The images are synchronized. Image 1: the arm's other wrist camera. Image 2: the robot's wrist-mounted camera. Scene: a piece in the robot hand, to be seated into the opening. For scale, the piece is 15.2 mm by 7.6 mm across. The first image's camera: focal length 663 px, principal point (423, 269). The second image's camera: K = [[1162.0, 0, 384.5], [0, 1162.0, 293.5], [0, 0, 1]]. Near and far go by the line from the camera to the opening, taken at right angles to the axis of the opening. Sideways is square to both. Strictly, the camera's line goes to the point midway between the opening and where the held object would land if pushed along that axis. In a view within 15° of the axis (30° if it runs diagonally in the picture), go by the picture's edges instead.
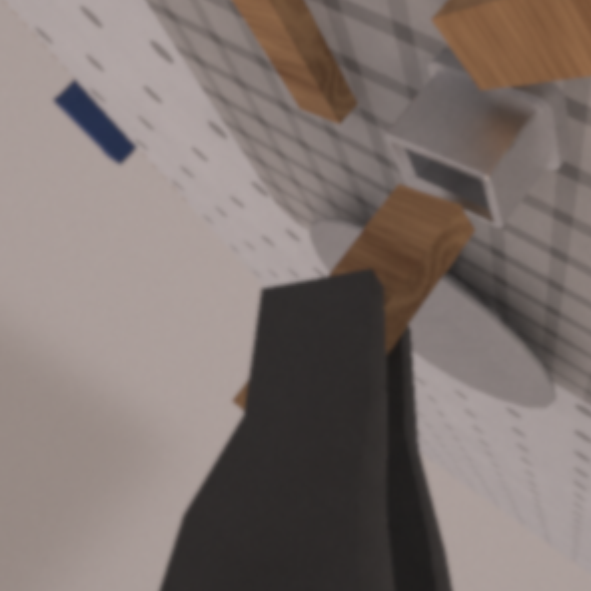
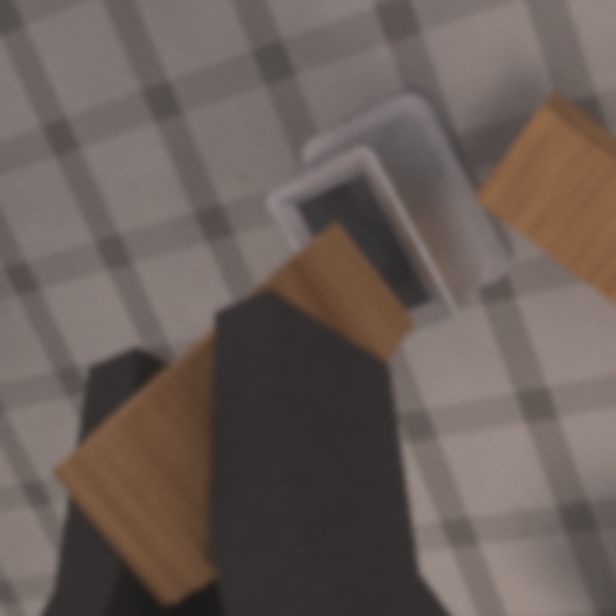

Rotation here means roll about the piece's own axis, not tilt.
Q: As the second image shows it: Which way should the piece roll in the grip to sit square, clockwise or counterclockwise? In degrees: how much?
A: Clockwise, 10.8°
